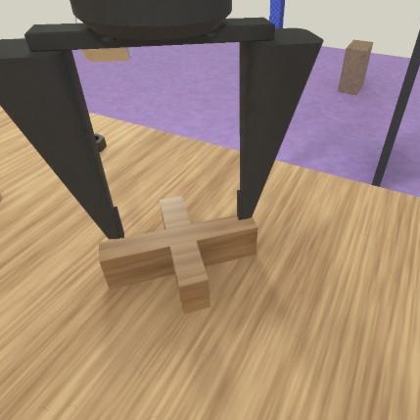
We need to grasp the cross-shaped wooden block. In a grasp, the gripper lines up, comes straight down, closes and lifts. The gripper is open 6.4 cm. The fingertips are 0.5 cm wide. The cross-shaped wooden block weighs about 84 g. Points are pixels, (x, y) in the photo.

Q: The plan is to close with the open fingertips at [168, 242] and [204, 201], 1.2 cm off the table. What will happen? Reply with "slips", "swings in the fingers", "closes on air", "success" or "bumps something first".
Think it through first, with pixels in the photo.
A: Way in: a finger hits the cross-shaped wooden block at [165, 224].
Answer: bumps something first
